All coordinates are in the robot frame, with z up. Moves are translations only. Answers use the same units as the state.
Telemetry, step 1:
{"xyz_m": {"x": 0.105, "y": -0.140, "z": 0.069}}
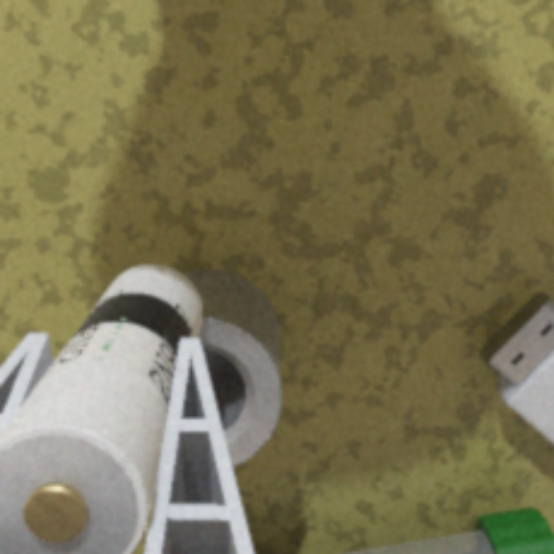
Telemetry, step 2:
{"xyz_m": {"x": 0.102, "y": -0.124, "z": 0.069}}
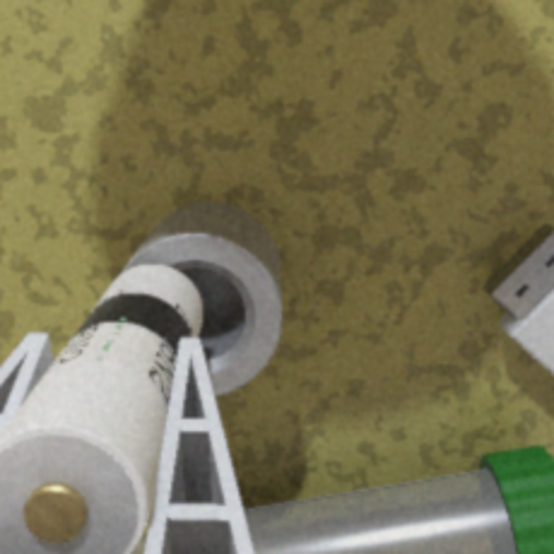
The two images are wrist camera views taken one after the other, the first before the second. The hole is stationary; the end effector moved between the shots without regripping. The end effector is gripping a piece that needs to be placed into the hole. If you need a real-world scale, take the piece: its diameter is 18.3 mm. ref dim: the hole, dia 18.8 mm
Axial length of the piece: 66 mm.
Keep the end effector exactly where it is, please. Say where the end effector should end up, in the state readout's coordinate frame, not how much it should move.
{"x": 0.102, "y": -0.124, "z": 0.069}
